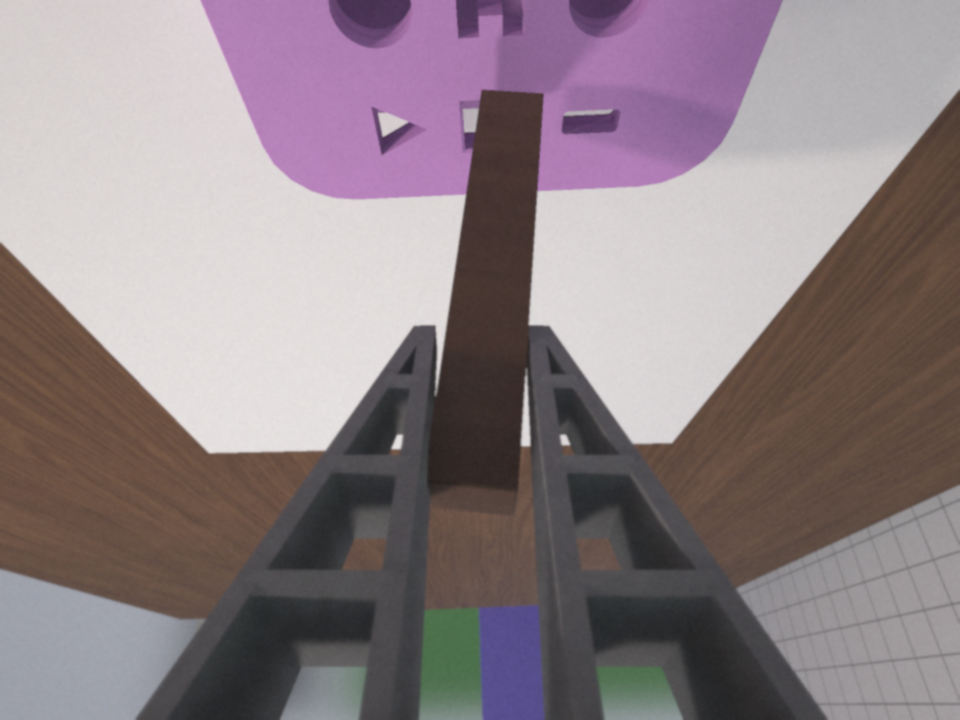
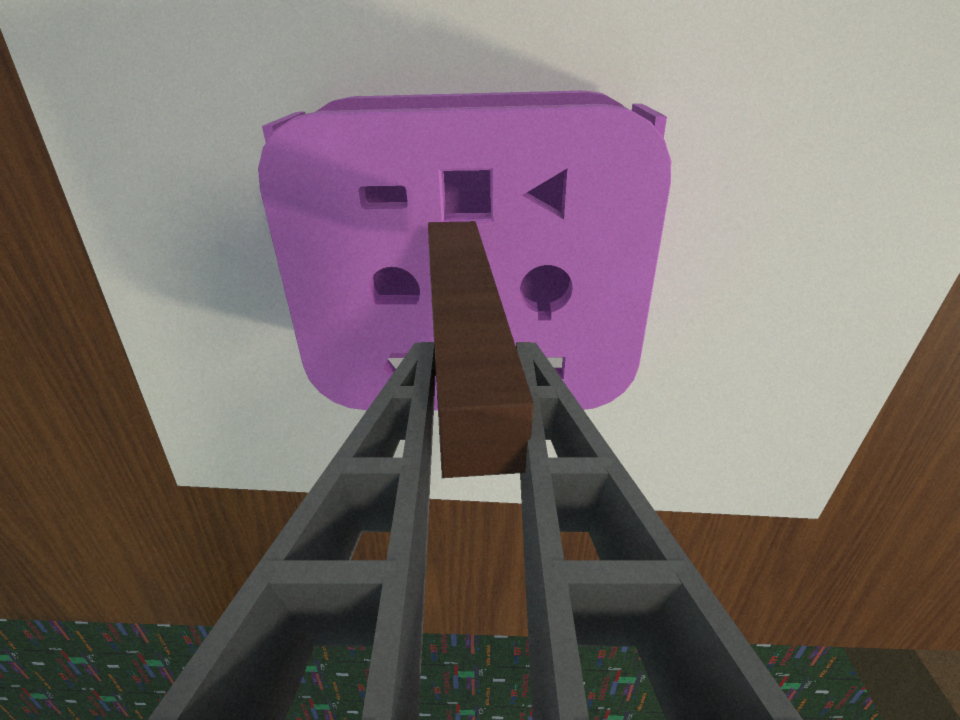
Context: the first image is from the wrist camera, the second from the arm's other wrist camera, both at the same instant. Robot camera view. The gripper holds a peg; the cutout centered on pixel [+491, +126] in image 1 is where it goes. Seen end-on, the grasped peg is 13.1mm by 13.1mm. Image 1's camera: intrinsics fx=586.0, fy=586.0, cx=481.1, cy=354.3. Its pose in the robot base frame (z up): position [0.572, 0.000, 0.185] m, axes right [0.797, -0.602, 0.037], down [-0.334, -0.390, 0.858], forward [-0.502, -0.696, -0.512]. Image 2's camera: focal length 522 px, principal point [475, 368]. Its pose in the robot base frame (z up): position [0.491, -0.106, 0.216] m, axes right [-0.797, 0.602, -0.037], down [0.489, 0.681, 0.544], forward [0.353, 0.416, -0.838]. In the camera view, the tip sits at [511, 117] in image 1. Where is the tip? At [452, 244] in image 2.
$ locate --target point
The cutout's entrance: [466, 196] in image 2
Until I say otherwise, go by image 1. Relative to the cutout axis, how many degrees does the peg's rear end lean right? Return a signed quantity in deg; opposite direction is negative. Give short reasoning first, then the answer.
Tip at [511, 117]
50 mm back along its center line: [491, 303]
If it were straight, that would be at [529, 302]
The difference has a component of 37.5 px left
At about 5.7 px/mm, that's 37.5 / 5.7 = 6.6 mm
Its rear end leans asin(6.6 / 50) = 8° that way, so its tip points right
Final answer: -8

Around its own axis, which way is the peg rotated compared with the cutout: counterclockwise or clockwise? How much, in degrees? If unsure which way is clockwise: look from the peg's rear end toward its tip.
2° clockwise

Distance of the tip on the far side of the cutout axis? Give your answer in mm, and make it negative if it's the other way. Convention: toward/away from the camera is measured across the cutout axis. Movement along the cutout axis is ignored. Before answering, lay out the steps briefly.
Image 1: tip at [511, 117], cutout at [491, 126]
Image 2: tip at [452, 244], cutout at [466, 196]
Let g be the gap along the axis, d the offset away from image 1's camera, and s the offset to the right in image 1
s ≈ 4.6 mm
In image 1 it looks -1.6 mm out along the axis: 0.62 g + 0.79 d - 0.02 s = -1.6
In image 2 it looks 13.4 mm out along the axis: 0.26 g - 0.92 d + 0.28 s = 13.4
Solving: g = 10.5 mm, d = -10.2 mm
Final answer: -10.2
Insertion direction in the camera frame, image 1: [-0.04, -0.86, 0.51]
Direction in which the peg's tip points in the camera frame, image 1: [0.09, -0.86, 0.50]
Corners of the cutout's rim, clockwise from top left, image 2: [441, 171], [490, 170], [490, 219], [443, 220]
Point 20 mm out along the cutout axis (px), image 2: [462, 217]
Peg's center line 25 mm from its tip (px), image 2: [458, 279]
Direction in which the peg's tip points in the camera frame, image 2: [-0.09, -0.53, 0.84]
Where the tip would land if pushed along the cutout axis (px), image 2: [454, 232]
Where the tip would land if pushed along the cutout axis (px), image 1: [508, 87]

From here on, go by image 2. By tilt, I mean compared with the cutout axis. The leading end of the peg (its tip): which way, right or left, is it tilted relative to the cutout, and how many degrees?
Left, 7°

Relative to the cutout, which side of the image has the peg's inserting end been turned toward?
Left
